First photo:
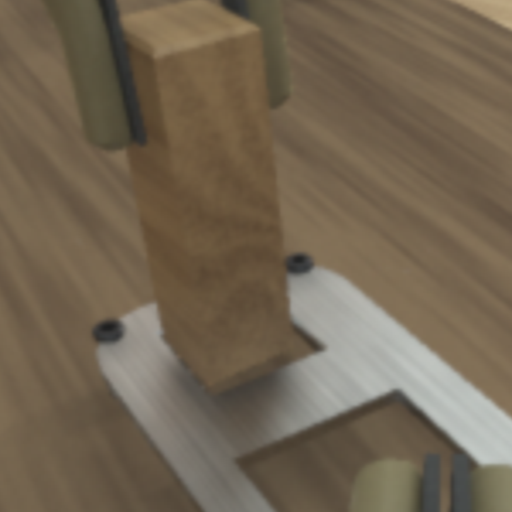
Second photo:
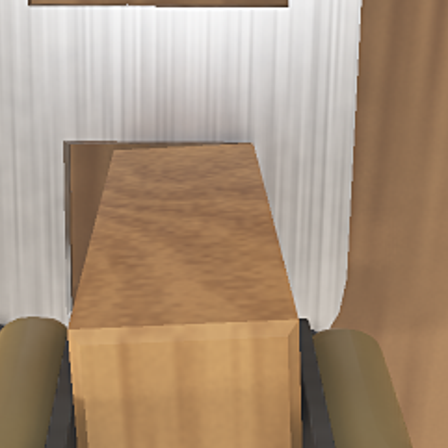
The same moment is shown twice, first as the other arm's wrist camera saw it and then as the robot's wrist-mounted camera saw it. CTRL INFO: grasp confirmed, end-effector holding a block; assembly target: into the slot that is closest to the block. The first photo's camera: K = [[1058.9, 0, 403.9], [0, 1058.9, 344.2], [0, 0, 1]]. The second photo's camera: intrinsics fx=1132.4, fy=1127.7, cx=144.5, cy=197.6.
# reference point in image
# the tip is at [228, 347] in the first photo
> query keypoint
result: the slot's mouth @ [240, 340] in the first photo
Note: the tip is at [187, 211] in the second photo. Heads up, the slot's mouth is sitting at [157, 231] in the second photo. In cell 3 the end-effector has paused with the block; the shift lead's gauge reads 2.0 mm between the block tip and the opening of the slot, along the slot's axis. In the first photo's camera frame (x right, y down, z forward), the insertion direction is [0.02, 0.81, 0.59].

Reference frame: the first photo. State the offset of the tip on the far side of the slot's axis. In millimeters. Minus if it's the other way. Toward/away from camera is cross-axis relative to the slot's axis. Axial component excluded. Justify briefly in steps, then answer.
The first photo: tip at [228, 347], slot at [240, 340]
The second photo: tip at [187, 211], slot at [157, 231]
Let g be the gap along the axis, d the offset away from the first photo's camera, and s the offset to the right in the first photo
s ≈ -2.4 mm
In the first photo it looks -1.1 mm out along the axis: 0.82 g + 0.58 d = -1.1
In the second photo it looks -3.0 mm out along the axis: 0.3 g + 0.91 d - 0.29 s = -3.0
Solving: g = 2.0 mm, d = -4.7 mm
Answer: -4.7

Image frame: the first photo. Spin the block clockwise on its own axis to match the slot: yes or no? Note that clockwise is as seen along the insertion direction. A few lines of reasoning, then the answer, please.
Across its tip, its midline runs from [191, 363] to [265, 331]
Matched to the slot, that would run from [189, 362] to [266, 333]
So it's rolled about 4° counterclockwise
Answer: yes

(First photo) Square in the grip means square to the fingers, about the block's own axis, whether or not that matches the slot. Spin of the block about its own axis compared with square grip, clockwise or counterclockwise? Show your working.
Across its tip, its midline runs from [191, 363] to [265, 331]
Square in the fingers, that would run from [189, 361] to [267, 333]
So it's rolled about 5° counterclockwise
Answer: counterclockwise
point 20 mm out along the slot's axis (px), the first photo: [228, 251]
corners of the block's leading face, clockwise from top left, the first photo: [170, 344], [244, 313], [287, 351], [212, 384]
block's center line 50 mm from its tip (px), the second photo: [188, 368]
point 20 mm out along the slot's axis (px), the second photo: [153, 282]
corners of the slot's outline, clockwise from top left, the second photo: [67, 145], [247, 146], [243, 314], [70, 312]
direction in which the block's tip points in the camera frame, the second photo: [0.03, -0.27, 0.96]
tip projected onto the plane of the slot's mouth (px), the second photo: [187, 206]
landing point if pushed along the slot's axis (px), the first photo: [230, 356]

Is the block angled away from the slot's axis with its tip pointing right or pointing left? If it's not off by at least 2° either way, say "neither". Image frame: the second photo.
neither

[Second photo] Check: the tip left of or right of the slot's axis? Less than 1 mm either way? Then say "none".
right

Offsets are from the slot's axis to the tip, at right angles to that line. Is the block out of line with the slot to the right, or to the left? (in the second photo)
right
